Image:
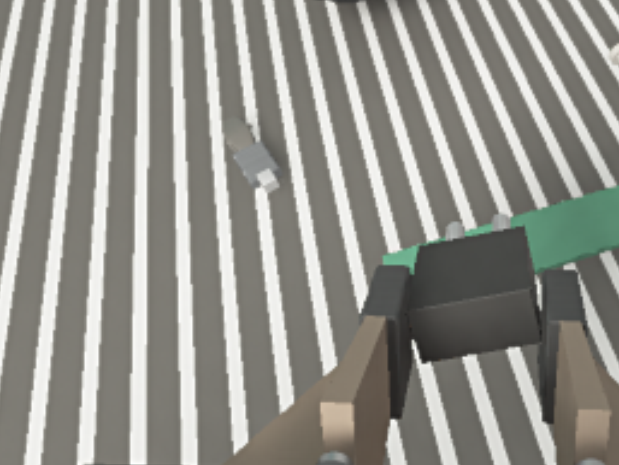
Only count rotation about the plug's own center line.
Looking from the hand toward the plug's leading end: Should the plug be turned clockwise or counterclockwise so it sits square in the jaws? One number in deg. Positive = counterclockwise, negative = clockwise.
-13
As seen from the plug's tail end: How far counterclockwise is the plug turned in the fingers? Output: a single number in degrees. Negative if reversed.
13
